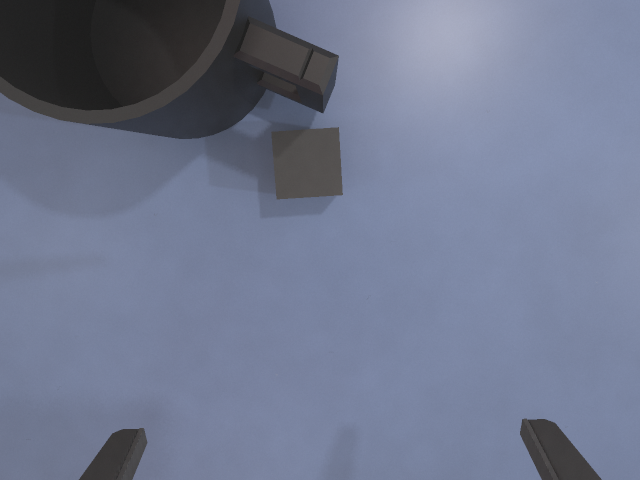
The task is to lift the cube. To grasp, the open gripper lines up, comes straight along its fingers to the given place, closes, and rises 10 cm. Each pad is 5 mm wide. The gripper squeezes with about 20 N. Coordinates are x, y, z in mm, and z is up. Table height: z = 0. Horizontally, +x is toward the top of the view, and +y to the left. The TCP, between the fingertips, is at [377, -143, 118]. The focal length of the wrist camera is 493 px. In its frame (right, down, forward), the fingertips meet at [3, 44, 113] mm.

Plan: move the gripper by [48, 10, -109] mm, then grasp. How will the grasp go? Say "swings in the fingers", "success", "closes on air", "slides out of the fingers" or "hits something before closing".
success
